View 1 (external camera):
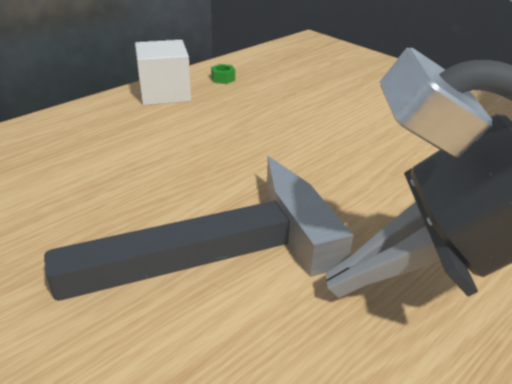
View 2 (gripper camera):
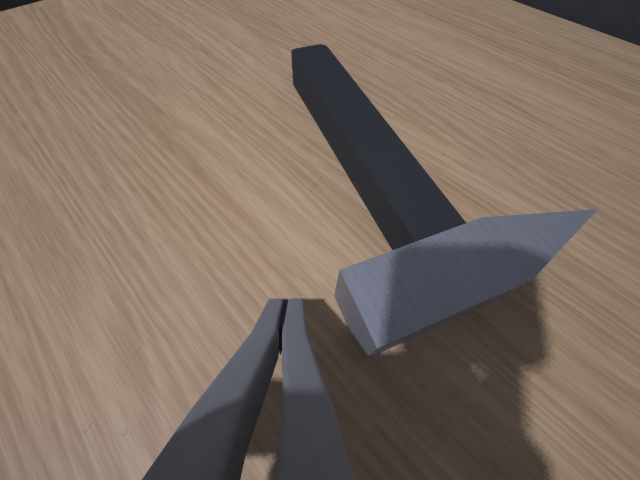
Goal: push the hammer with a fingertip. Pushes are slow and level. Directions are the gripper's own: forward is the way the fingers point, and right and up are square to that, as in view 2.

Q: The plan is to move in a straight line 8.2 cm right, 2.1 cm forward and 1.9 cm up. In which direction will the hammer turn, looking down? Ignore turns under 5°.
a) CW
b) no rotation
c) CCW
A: b

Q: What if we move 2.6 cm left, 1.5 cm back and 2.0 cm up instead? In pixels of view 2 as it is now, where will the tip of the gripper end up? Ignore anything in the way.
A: (190, 279)

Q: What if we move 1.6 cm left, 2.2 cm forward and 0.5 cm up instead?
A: (253, 275)
